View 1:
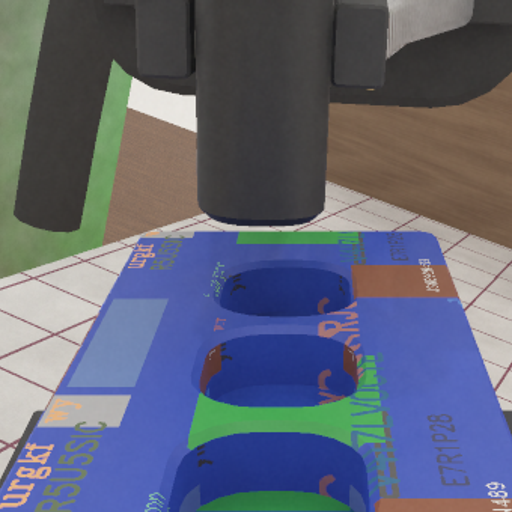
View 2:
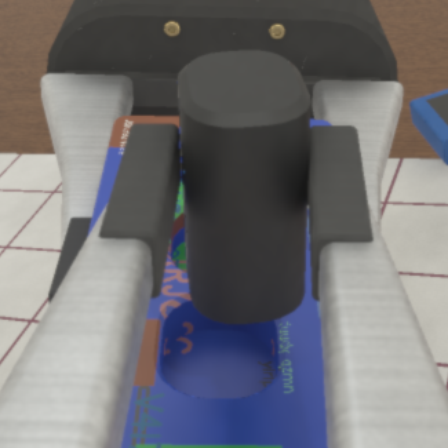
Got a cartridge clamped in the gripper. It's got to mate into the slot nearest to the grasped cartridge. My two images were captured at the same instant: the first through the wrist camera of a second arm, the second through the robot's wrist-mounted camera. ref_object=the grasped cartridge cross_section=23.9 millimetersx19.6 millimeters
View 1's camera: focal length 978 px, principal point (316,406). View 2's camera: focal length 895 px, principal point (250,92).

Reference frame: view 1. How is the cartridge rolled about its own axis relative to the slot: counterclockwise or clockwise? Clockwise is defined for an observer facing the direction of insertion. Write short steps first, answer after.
Across its leading end, its midline runs from (206,207) to (311,208)
Matched to the slot, that would run from (207,205) to (312,209)
So it's rolled about 7° counterclockwise
Answer: counterclockwise

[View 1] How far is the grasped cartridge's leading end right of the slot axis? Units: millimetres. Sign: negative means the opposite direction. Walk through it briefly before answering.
Leading end at (259,207), slot at (286,286)
Gap along the axis ≈ 13.2 mm
Pushed straight in, it lands at (261,286)
Its miss has a component of 24.3 px left
Scale that way ≈ 6.08 px/mm
Offset = 24.3 / 6.08 = 4.0 mm
Answer: -4.0

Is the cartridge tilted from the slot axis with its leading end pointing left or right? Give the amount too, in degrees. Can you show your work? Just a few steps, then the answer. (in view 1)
Leading end at (259,207)
20 mm back along its center line: (261,75)
If it were straight, that would be at (256,75)
The difference has a component of 5.5 px right
At about 6.7 px/mm, that's 5.5 / 6.7 = 0.8 mm
Its tail end leans asin(0.8 / 20) = 2° that way, so its leading end points left
Answer: left, 2°

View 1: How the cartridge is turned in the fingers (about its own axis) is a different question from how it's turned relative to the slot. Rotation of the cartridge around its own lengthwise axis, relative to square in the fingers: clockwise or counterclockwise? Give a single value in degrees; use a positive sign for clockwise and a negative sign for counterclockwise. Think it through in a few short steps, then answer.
Across its leading end, its midline runs from (206,207) to (311,208)
Square in the fingers, that would run from (207,204) to (312,210)
So it's rolled about 10° counterclockwise
Answer: -10

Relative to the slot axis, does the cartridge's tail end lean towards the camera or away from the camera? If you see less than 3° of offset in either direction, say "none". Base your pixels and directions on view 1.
none

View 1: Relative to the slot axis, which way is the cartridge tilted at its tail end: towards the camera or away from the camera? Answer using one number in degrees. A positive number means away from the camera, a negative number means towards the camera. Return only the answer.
0
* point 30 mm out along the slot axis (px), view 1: (283,97)
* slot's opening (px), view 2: (219,340)
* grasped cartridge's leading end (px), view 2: (244,282)
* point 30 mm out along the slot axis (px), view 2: (223,202)
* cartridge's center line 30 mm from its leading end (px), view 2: (243,133)
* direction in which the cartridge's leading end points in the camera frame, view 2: [0.00, 0.88, 0.47]
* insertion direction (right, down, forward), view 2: [-0.04, 0.88, 0.46]
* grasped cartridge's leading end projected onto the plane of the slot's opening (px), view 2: (241,339)
